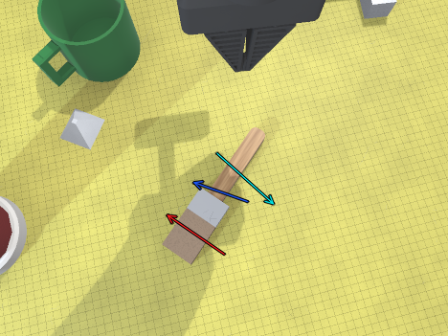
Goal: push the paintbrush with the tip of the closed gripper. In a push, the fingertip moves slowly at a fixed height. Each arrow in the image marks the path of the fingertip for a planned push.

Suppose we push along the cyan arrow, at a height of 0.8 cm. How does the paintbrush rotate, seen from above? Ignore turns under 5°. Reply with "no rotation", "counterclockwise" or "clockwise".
clockwise
